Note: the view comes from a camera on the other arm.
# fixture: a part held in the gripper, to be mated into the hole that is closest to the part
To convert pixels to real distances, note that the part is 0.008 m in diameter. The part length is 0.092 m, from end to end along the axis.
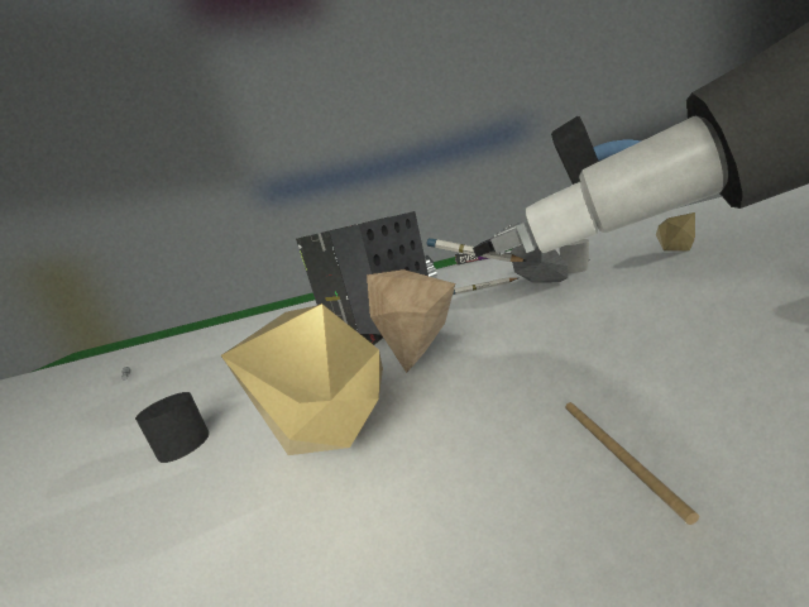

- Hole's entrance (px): (412, 245)
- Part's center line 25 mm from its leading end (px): (452, 246)
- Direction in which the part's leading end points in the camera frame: [-0.91, -0.24, 0.33]
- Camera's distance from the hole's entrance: 31.6 cm
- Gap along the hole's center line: 17.2 mm
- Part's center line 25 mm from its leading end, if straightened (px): (451, 237)
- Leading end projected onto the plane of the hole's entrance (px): (412, 244)
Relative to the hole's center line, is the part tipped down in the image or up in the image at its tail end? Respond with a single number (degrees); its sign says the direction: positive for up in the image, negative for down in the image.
-19.3
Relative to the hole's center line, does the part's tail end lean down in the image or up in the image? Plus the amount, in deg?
19.3° down
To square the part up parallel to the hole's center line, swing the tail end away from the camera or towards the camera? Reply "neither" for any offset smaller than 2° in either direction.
Towards
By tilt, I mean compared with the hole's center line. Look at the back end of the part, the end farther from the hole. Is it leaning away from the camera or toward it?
Away
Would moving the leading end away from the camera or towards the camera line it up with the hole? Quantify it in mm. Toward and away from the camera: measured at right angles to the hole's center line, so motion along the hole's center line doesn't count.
Can't tell exactly from this view: probably between 4.0 mm towards and 7.0 mm away. A closer look or another angle would help.
